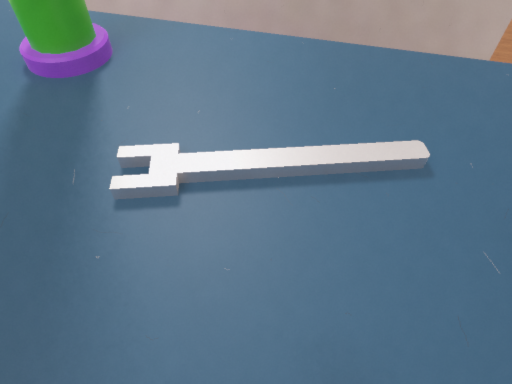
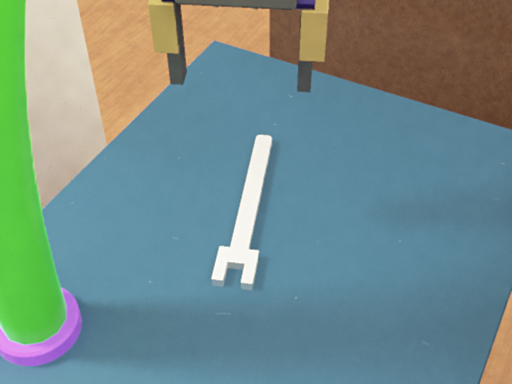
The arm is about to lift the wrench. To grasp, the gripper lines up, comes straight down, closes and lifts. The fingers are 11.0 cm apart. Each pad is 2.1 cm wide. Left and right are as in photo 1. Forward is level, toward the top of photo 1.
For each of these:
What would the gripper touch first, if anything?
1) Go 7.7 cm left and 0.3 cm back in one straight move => Nothing
